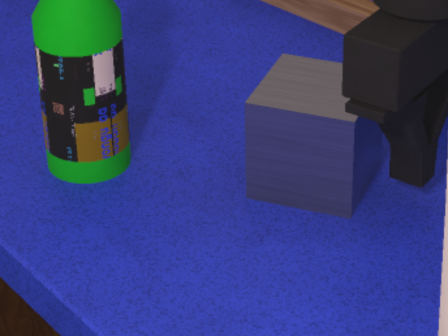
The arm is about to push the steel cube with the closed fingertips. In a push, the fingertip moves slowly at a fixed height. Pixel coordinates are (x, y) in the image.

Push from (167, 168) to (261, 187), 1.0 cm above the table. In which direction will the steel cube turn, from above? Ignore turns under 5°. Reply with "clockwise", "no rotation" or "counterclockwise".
counterclockwise
